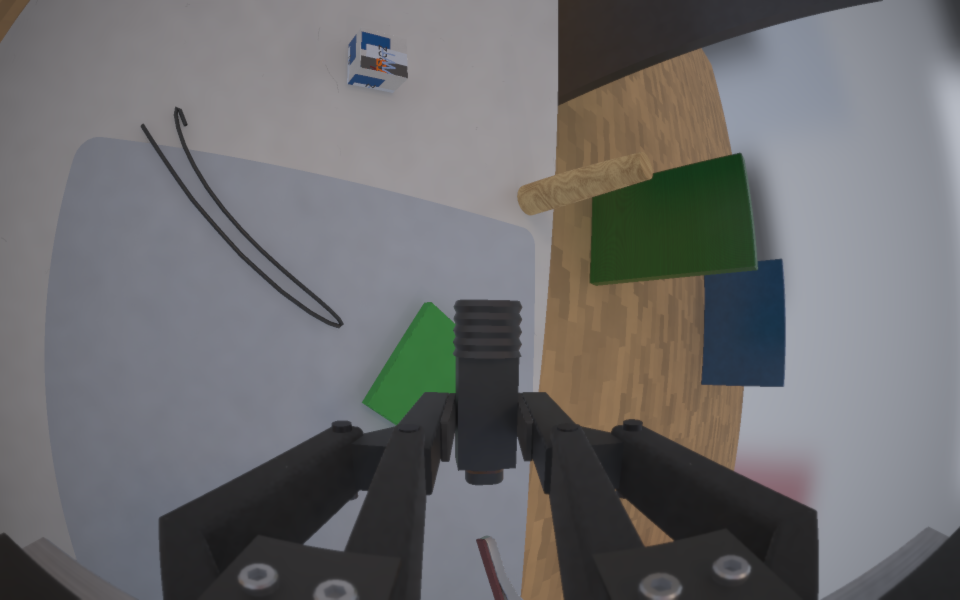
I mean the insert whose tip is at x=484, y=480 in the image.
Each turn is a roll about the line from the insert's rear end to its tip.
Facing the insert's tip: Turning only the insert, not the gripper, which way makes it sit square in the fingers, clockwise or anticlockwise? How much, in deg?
anticlockwise, 8°
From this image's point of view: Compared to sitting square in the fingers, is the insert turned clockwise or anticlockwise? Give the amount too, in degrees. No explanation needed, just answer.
anticlockwise, 8°
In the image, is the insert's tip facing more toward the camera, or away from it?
away
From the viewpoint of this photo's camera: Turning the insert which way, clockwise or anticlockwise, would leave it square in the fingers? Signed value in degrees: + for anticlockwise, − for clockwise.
-8
